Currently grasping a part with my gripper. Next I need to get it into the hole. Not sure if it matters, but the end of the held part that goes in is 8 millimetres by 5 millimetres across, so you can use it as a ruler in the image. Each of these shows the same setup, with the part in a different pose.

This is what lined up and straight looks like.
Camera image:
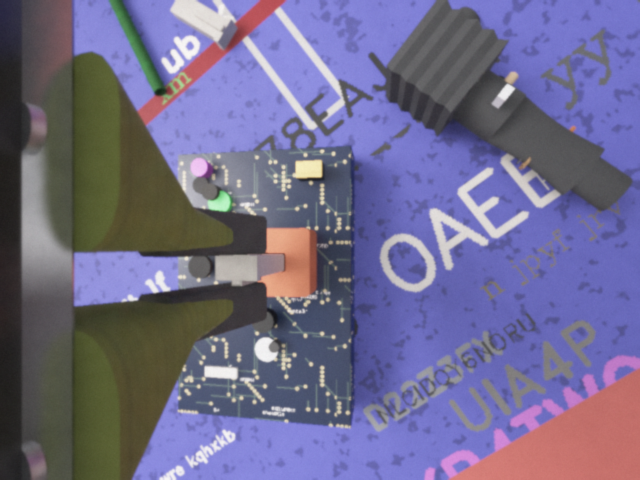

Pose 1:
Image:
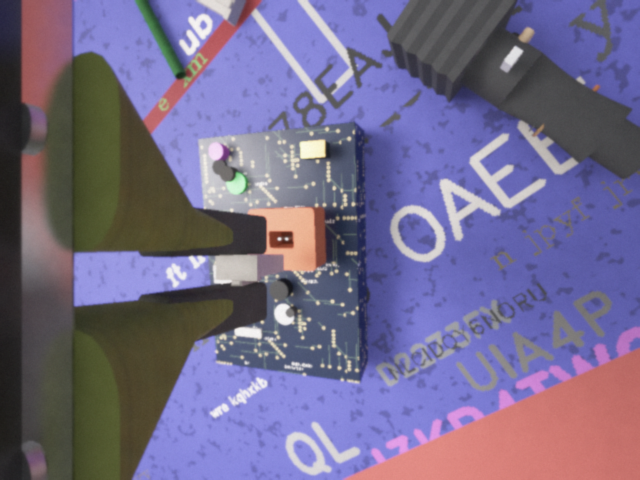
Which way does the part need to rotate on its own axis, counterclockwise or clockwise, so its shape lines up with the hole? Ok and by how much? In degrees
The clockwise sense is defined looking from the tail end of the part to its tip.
0°
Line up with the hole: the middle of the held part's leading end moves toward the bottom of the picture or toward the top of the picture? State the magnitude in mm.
5.4 mm up
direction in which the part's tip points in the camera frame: [0.17, 0.00, 0.98]
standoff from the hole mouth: 10.9 mm

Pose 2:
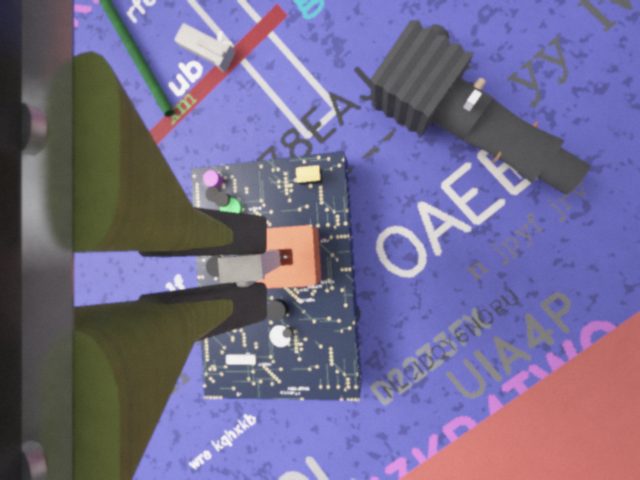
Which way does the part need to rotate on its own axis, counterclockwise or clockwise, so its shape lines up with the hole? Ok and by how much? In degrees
1° clockwise
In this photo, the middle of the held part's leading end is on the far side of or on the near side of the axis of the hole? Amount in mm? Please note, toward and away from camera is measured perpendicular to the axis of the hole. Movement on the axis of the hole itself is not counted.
0.0 mm
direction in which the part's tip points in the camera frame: [0.08, -0.05, 1.00]
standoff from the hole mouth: 14.0 mm

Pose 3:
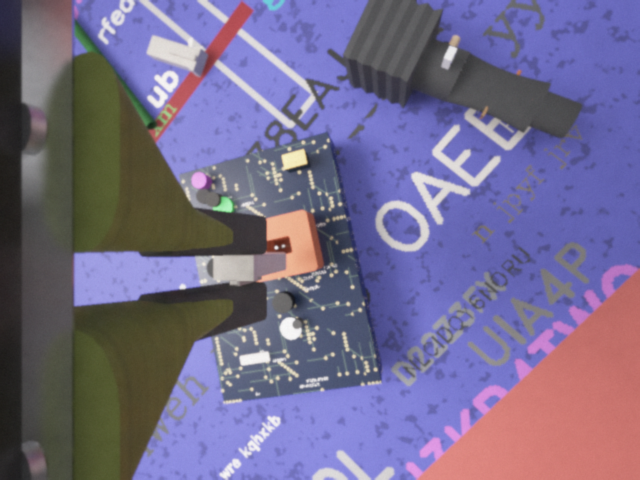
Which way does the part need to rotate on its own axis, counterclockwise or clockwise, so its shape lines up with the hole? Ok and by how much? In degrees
12° counterclockwise
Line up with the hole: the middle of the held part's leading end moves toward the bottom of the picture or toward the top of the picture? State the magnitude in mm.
4.2 mm up
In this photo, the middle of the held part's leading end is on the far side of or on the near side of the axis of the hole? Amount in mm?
2.0 mm to the near side
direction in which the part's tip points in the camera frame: [0.23, -0.02, 0.97]
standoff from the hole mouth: 11.6 mm

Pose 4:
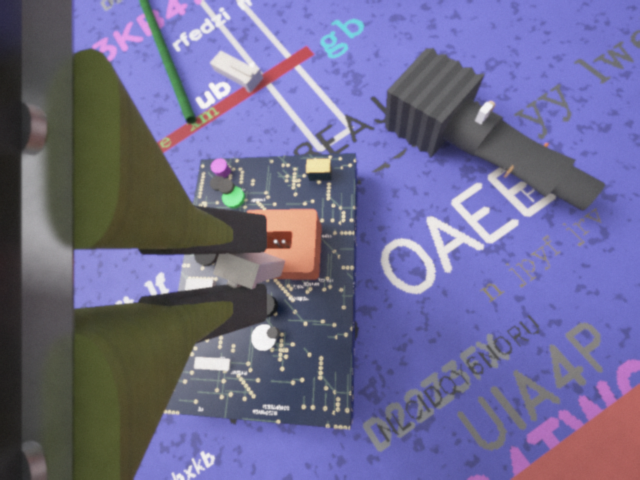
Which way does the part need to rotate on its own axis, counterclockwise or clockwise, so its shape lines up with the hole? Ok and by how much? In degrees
19° counterclockwise
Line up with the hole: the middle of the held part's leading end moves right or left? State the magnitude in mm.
1.2 mm right
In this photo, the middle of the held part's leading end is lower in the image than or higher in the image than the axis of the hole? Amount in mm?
7.9 mm lower
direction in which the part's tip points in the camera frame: [0.17, 0.00, 0.98]
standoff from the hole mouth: 2.4 mm

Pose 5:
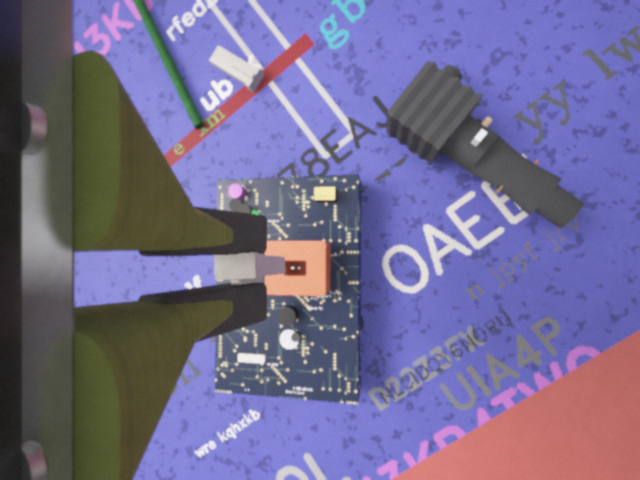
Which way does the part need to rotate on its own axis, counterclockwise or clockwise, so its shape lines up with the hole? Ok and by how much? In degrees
4° clockwise
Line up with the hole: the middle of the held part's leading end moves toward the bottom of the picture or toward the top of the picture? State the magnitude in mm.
1.7 mm down
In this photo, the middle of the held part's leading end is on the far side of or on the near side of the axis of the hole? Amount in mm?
0.3 mm to the near side
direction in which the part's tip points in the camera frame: [0.21, 0.05, 0.98]
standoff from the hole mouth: 25.5 mm

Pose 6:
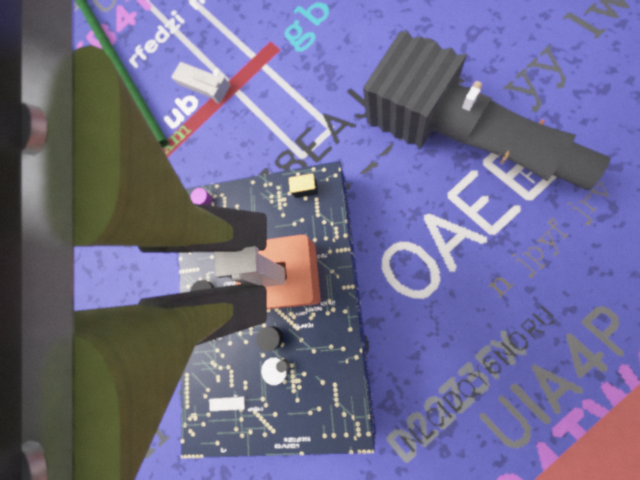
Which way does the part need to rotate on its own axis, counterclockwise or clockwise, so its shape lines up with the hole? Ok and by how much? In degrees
0°
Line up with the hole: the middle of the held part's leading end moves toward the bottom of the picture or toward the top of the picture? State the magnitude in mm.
1.4 mm up
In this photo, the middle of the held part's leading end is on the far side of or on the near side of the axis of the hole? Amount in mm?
0.5 mm to the near side
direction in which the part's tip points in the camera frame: [0.20, 0.24, 0.95]
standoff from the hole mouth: 0.3 mm

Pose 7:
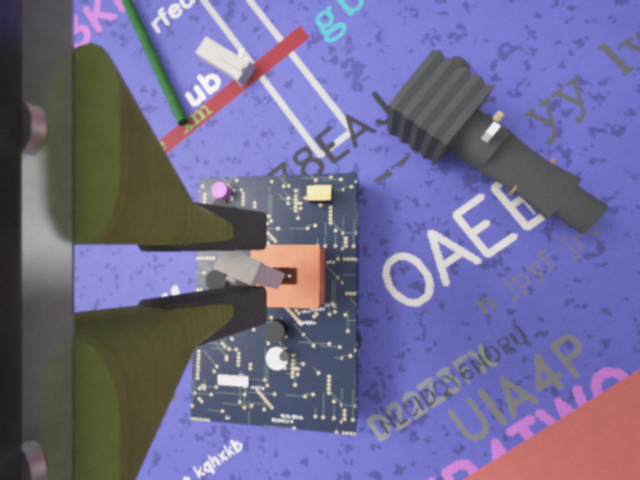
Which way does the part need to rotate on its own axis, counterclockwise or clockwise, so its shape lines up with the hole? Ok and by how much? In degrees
22° counterclockwise
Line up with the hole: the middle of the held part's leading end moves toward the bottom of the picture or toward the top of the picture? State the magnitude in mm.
0.1 mm down
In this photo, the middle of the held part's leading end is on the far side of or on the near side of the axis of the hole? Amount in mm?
1.4 mm to the far side
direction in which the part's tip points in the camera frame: [0.15, 0.19, 0.97]
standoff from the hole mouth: 10.6 mm
